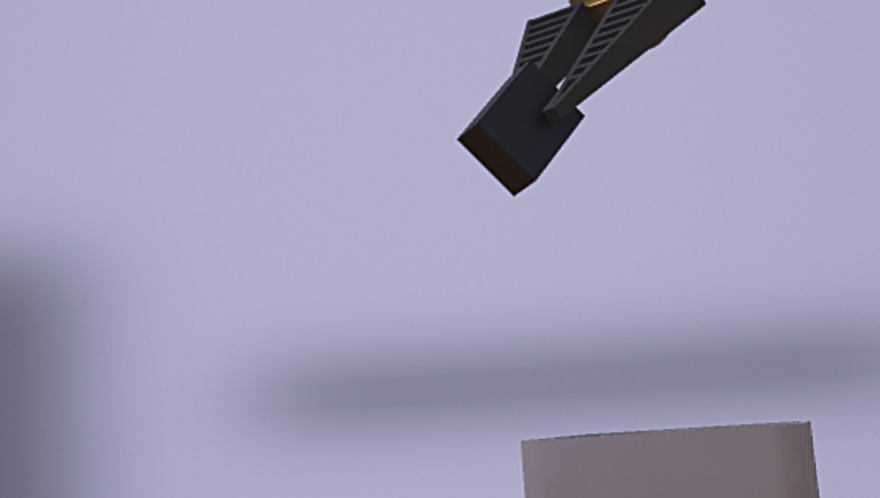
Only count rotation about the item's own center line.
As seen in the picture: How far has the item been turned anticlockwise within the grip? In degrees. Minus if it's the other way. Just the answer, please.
17

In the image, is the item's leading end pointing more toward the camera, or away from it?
toward

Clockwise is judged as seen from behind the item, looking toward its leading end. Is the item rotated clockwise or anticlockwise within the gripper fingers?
clockwise

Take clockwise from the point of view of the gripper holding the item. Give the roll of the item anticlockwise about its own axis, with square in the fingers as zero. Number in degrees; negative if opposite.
-17

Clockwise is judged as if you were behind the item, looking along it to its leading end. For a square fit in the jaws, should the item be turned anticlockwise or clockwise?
anticlockwise
